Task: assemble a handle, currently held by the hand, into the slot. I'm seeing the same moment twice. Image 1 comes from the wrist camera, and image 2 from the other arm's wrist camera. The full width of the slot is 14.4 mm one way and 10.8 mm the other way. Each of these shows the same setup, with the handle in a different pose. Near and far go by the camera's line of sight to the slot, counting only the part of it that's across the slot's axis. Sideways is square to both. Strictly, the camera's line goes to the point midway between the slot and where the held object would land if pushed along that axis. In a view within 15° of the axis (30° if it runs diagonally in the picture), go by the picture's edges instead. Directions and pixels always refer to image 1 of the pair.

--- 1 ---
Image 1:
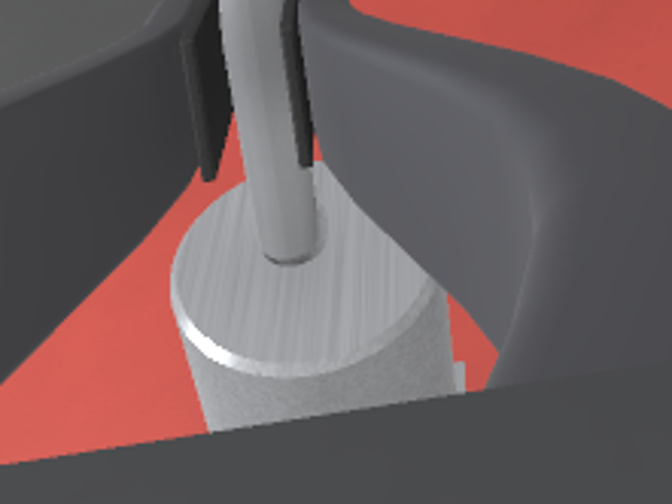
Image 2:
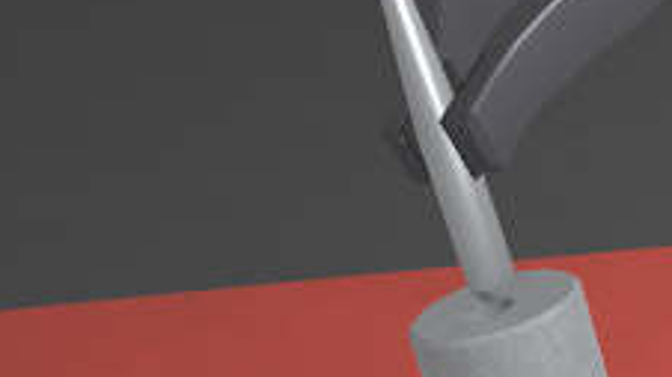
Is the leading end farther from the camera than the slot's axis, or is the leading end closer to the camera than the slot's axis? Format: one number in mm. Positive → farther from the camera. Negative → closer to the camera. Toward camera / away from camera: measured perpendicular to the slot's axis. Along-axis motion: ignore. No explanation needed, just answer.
-4.1

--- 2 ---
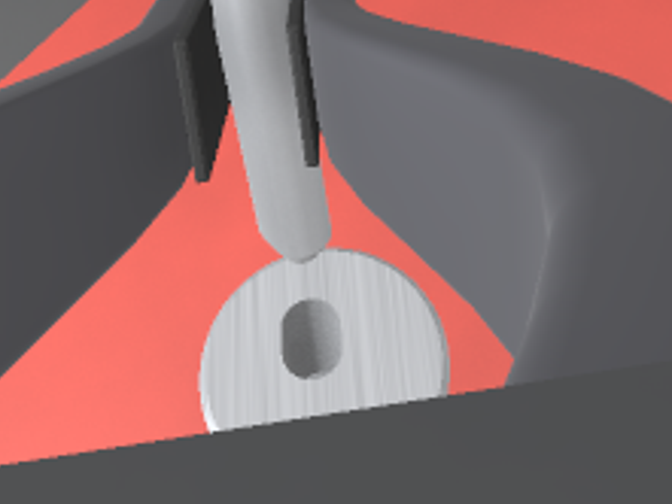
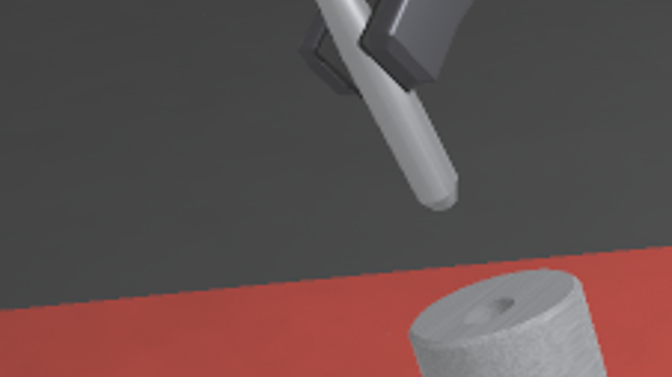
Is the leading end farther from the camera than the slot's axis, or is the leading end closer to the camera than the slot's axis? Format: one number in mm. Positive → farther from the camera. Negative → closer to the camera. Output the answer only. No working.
2.9

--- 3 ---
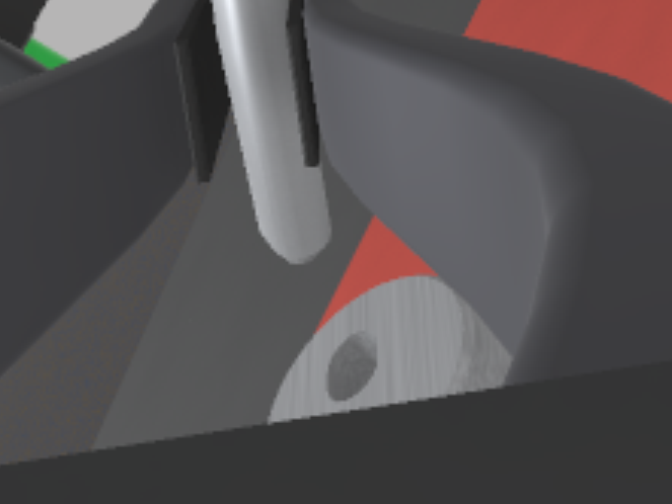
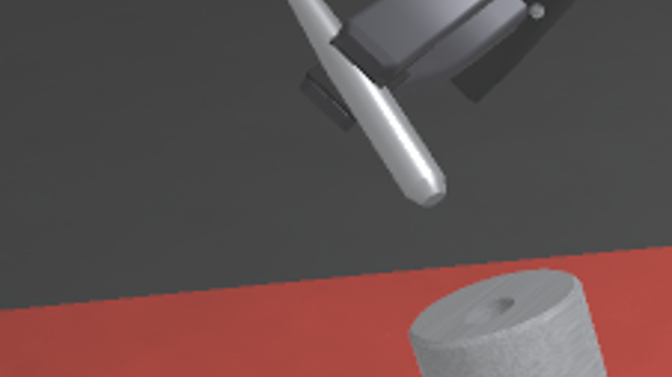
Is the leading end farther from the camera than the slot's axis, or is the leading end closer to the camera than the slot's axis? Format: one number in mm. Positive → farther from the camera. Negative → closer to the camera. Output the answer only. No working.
-8.6

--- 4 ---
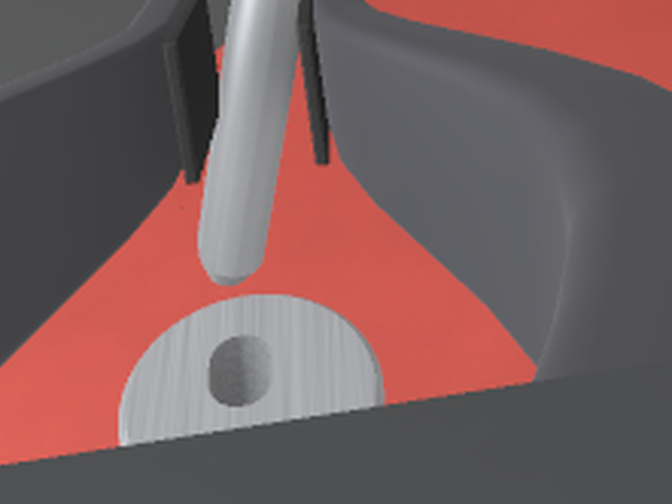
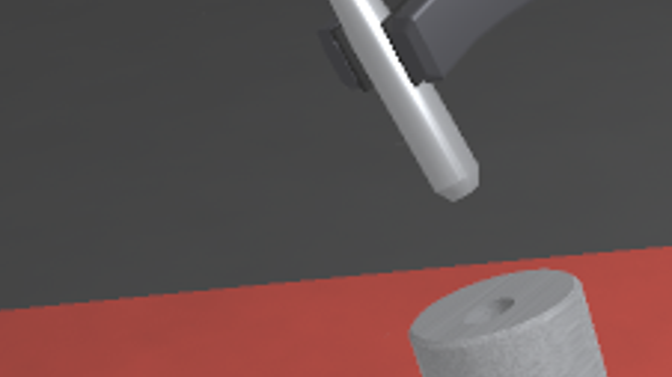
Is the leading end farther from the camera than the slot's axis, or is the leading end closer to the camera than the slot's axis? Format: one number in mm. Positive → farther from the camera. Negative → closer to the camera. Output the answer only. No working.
-4.5

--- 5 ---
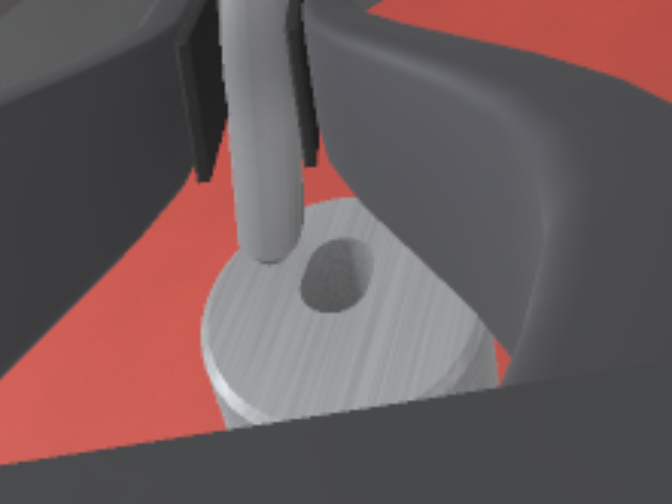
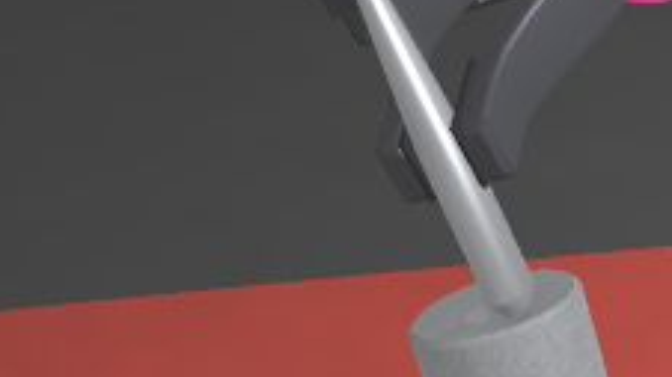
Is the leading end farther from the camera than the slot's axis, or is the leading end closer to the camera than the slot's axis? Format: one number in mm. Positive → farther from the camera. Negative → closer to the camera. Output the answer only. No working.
8.0

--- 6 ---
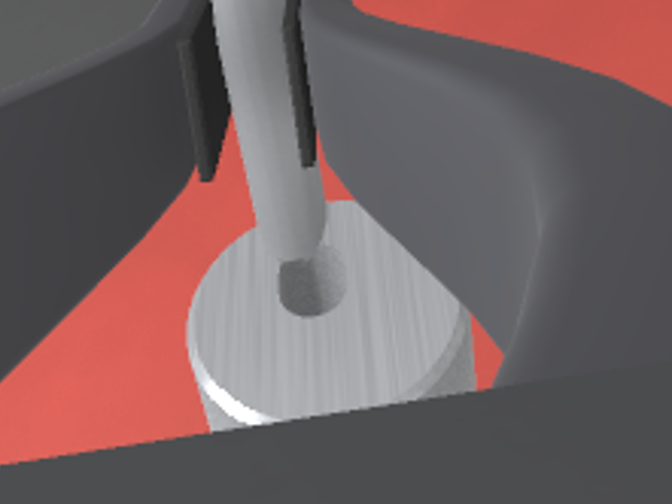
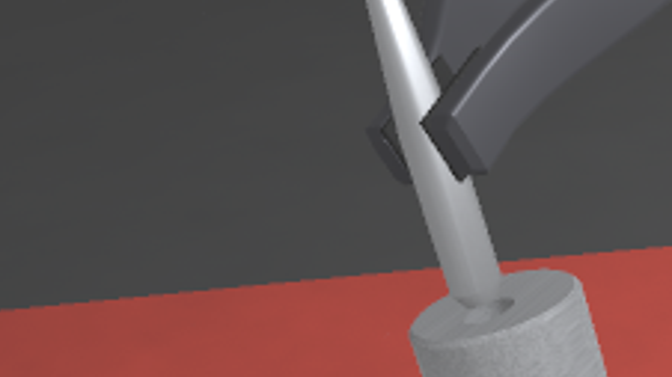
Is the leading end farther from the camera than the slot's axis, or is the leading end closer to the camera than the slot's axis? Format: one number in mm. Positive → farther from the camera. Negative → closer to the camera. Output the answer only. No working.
3.7
